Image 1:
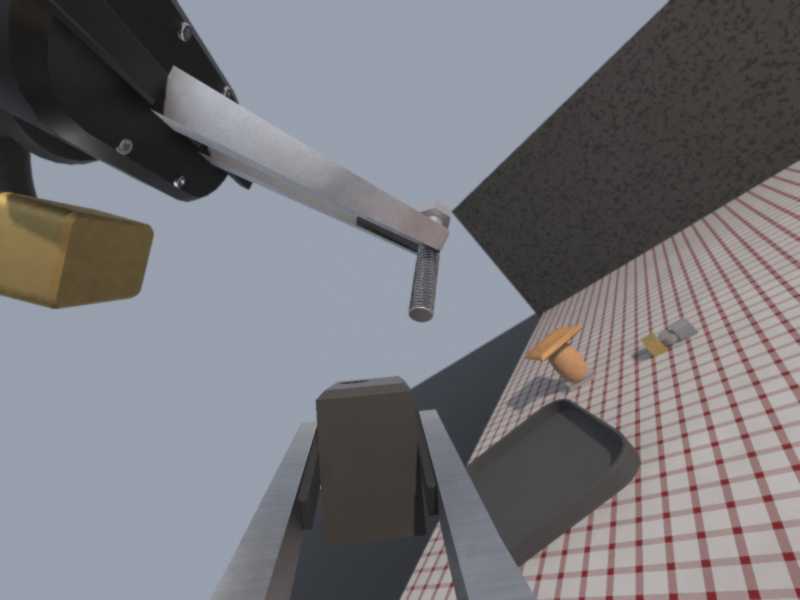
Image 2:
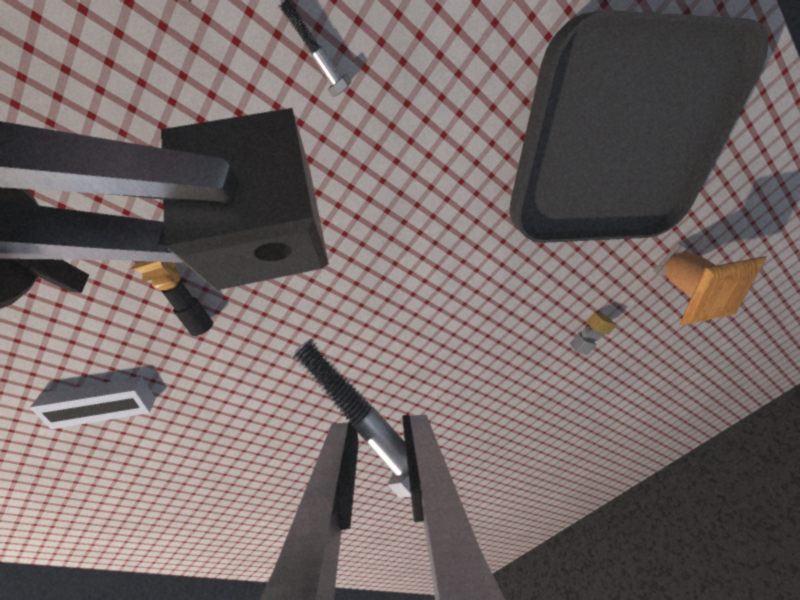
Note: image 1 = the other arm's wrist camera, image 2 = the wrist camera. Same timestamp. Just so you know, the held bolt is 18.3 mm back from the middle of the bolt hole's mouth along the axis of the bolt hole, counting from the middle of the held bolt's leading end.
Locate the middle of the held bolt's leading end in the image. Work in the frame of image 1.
[420, 315]

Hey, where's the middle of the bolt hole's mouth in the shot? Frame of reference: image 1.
[354, 382]

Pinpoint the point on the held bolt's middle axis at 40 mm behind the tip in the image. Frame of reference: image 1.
[431, 229]

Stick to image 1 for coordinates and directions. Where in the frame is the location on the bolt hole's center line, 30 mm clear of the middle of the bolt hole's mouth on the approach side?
[347, 284]

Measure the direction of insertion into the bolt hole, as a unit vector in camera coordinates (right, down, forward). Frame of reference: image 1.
[0.09, 0.99, -0.14]

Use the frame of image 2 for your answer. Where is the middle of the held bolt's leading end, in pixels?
[301, 347]

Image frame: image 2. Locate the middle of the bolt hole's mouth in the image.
[273, 252]

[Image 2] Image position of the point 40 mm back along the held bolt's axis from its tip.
[397, 455]

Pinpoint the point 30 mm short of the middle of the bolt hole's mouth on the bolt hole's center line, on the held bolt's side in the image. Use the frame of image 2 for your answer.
[290, 374]

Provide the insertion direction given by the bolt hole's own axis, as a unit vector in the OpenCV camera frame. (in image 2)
[-0.23, -0.91, 0.34]

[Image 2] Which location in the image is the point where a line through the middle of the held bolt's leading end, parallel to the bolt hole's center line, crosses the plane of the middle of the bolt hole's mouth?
[291, 287]

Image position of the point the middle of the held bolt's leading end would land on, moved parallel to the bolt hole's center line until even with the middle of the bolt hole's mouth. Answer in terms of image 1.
[426, 375]

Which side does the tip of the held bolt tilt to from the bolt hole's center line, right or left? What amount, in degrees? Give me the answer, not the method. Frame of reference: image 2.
Left, 32°

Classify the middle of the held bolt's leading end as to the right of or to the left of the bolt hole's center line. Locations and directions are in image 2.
Right

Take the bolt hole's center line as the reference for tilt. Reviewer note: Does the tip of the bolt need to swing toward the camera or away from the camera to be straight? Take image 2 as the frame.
The tip needs to swing 10° away from the camera.

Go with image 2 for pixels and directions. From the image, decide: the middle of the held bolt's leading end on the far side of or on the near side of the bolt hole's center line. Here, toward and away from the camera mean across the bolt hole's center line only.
Far side

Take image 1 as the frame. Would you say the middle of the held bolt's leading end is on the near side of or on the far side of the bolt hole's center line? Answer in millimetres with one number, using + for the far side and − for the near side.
-0.4
